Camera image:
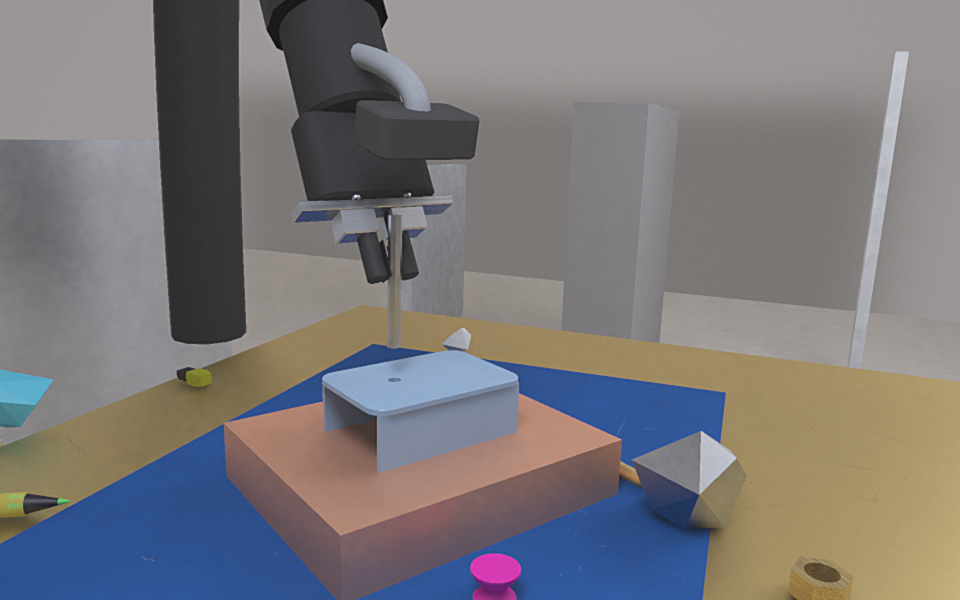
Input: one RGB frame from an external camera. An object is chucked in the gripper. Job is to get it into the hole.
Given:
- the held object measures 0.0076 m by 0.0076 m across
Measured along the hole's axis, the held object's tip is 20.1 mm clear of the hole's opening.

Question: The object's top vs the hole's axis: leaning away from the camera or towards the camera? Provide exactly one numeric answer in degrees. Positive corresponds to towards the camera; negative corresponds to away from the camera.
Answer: 0
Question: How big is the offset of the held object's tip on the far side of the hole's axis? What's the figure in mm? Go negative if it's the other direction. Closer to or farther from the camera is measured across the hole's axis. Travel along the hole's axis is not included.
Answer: 3.6
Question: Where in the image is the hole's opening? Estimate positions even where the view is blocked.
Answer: [394, 379]
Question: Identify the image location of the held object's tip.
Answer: [393, 346]
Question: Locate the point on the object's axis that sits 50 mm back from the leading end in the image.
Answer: [394, 266]
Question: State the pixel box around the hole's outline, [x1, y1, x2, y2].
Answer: [387, 377, 401, 381]
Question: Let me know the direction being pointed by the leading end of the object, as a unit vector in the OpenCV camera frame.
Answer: [-0.04, 0.97, 0.23]
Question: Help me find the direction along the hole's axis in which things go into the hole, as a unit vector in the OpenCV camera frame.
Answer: [-0.03, 0.97, 0.23]
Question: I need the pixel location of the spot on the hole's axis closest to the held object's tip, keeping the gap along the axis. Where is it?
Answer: [394, 348]
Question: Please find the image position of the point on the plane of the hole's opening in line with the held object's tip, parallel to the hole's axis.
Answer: [393, 377]
